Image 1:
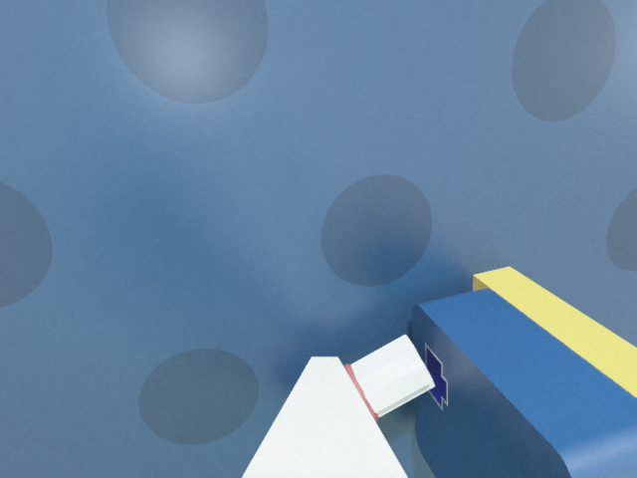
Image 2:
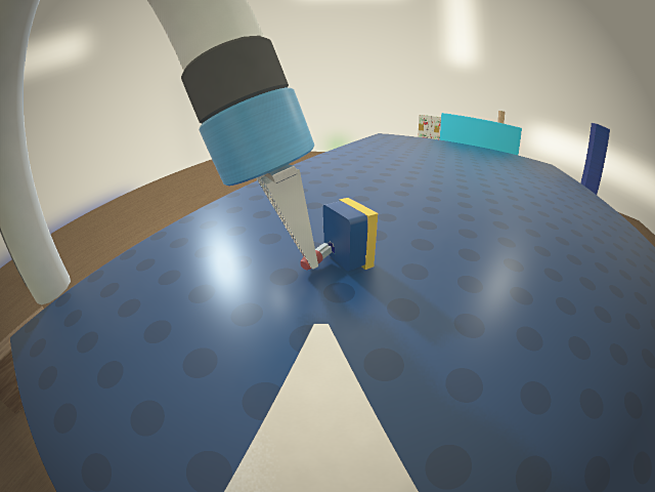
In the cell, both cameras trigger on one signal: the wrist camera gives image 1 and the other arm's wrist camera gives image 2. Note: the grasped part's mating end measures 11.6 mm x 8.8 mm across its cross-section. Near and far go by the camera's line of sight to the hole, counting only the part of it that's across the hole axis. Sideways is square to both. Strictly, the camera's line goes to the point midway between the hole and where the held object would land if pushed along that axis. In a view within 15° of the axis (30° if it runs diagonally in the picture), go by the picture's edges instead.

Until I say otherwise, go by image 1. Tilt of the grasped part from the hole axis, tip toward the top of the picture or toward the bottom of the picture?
up
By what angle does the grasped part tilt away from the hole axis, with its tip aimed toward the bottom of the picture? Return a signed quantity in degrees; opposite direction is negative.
-13
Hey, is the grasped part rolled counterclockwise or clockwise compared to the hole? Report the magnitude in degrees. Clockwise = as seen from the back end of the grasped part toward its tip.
6° counterclockwise
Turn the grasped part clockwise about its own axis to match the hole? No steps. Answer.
yes
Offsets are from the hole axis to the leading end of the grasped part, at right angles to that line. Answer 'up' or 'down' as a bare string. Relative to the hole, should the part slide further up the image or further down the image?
down
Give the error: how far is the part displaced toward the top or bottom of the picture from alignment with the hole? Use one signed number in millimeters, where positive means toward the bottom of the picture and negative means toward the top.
-4 mm
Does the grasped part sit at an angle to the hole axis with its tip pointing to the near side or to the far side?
near side
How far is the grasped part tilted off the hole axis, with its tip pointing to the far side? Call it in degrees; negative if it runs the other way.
-18
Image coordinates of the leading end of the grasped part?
[420, 359]
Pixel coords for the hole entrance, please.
[433, 376]
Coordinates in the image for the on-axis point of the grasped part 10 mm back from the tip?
[382, 380]
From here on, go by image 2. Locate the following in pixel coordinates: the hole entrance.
[331, 247]
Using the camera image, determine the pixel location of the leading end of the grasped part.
[327, 248]
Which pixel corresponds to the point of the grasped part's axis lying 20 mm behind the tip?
[314, 257]
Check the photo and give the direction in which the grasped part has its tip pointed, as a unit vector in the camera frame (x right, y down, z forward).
[0.63, -0.48, 0.61]
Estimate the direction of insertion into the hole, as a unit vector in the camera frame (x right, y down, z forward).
[0.88, -0.28, 0.40]
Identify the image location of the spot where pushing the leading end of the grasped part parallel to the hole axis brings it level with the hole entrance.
[329, 247]
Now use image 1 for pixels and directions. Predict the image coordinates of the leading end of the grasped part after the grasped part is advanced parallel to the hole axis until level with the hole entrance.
[430, 357]
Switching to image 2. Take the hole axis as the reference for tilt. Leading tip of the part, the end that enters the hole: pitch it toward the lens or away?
Toward the lens
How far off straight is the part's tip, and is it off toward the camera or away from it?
16°, away from the camera
